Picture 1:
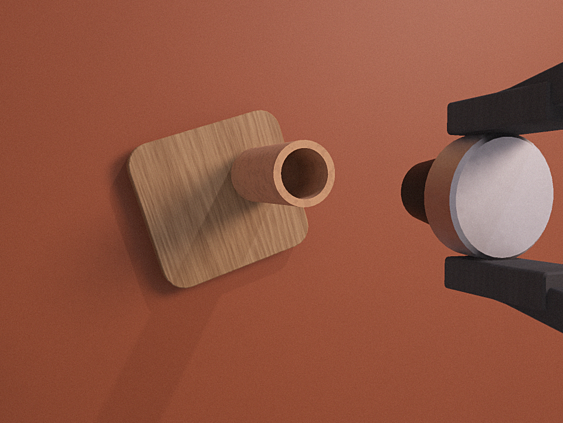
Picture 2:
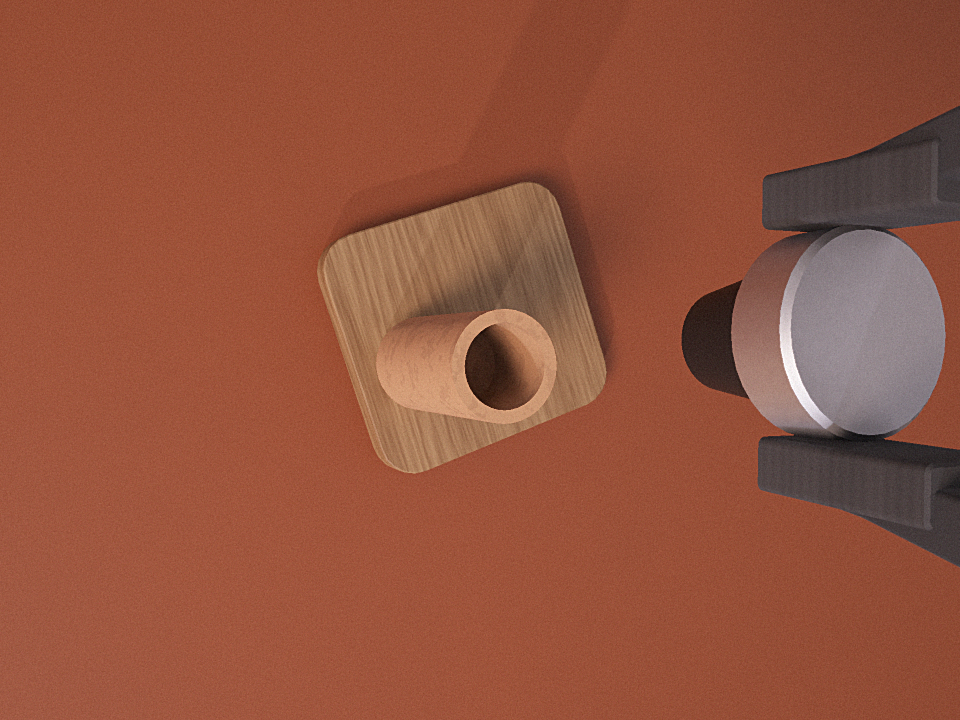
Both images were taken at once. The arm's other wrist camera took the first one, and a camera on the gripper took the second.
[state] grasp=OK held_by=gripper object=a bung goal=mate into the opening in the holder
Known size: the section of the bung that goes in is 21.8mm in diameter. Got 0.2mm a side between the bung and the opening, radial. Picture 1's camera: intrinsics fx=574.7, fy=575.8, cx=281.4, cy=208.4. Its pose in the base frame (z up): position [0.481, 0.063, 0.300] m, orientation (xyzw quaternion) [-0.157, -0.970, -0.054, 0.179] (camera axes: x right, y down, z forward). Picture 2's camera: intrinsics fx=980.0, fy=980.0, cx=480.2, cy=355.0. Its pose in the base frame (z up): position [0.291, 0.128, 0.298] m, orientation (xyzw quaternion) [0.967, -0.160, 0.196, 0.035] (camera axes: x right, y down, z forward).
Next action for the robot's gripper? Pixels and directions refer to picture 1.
Shift the bung 0.0057 m up in the image. Then push it straight in.
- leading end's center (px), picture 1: (426, 191)
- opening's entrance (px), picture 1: (304, 173)
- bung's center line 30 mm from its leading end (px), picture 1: (498, 197)
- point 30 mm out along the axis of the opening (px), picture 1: (336, 173)
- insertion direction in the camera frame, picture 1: [-0.36, -0.05, 0.93]
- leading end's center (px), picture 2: (722, 340)
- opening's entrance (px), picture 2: (505, 366)
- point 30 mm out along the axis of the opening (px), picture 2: (560, 368)
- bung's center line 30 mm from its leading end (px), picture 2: (857, 332)
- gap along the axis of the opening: 0.0881 m
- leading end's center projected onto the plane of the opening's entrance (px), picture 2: (506, 343)
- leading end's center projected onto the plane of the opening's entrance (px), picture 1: (304, 187)
